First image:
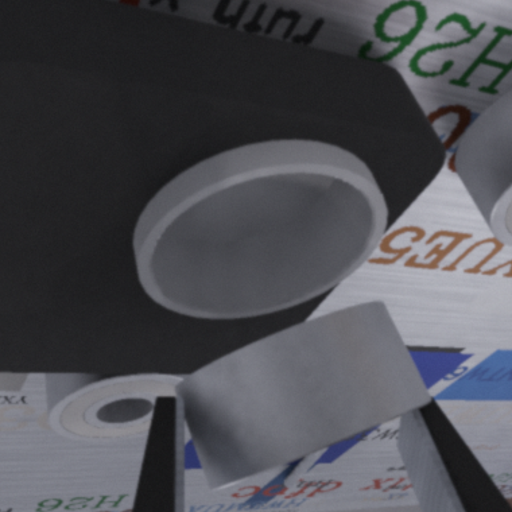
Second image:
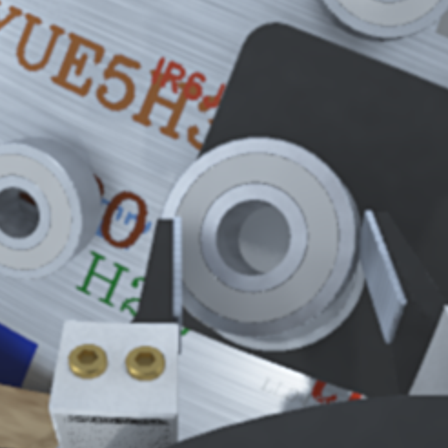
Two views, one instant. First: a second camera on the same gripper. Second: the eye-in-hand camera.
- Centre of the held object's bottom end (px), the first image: (279, 348)
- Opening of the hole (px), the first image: (263, 251)
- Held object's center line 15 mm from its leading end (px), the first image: (311, 423)
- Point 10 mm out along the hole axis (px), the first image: (277, 293)
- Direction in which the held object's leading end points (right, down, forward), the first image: [-0.35, -0.86, 0.37]
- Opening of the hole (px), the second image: (274, 268)
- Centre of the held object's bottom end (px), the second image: (271, 239)
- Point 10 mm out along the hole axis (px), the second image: (272, 280)
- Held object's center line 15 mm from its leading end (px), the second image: (257, 238)
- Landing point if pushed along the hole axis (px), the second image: (273, 225)
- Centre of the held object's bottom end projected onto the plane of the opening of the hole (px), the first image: (260, 285)

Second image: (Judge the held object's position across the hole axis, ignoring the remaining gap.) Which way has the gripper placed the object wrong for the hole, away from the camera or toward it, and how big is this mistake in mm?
Toward the camera, 12.4 mm.

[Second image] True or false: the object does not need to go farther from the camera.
False

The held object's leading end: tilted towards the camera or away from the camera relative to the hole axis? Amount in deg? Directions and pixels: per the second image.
Away, 16 degrees

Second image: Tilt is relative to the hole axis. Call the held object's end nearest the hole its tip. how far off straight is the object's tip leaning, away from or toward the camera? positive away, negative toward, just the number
+16°
